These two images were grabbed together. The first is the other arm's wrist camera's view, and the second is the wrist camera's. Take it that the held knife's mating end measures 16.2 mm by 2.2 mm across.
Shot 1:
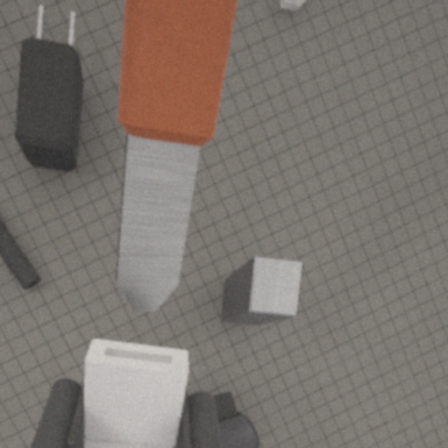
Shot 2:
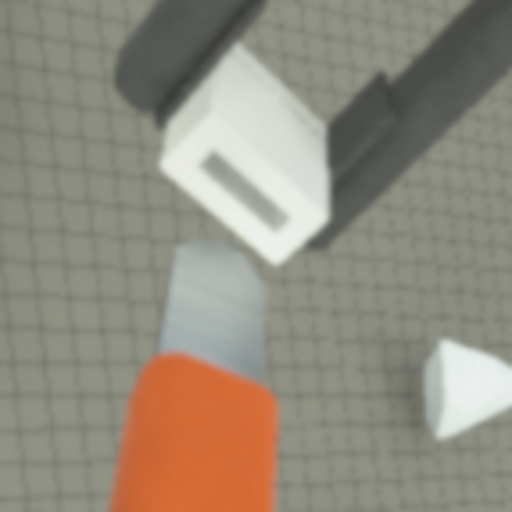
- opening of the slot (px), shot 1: (138, 355)
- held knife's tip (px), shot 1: (143, 310)
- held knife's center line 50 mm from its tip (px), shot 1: (170, 82)
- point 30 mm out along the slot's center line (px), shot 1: (149, 243)
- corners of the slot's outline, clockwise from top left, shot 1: (106, 347), (172, 356), (172, 363), (103, 355)
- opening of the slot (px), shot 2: (245, 192)
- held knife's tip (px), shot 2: (222, 246)
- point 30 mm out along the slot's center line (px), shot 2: (236, 295)
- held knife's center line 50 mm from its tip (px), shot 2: (199, 442)
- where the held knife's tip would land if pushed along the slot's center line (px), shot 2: (226, 210)
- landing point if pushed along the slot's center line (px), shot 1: (140, 347)

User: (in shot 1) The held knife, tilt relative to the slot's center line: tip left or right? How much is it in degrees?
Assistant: left, 1°

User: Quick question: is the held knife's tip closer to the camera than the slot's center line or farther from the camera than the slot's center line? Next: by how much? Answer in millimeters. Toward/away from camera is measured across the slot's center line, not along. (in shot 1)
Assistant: farther, 5 mm

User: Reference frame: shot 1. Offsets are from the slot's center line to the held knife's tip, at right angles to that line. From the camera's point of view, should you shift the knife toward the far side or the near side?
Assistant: The near side

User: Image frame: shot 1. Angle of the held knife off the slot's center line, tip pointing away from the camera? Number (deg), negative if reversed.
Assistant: +1

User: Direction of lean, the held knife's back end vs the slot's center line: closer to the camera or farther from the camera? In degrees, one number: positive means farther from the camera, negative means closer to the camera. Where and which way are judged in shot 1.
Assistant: -1

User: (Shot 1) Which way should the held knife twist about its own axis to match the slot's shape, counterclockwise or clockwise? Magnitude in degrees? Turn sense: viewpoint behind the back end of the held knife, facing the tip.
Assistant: clockwise, 17°

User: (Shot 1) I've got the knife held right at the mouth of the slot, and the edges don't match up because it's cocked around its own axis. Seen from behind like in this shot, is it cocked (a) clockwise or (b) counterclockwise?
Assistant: b
